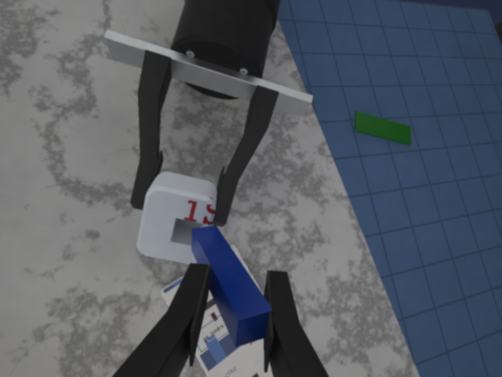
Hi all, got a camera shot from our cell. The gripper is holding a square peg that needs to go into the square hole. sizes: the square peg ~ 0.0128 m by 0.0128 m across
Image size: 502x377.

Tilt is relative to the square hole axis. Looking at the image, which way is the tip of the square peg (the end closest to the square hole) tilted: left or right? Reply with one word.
left
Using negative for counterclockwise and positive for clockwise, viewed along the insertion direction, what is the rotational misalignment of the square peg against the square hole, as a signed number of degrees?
-11°
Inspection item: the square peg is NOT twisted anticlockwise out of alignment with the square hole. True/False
False
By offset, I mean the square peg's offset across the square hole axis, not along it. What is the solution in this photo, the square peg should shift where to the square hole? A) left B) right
A
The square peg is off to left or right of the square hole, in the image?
Right
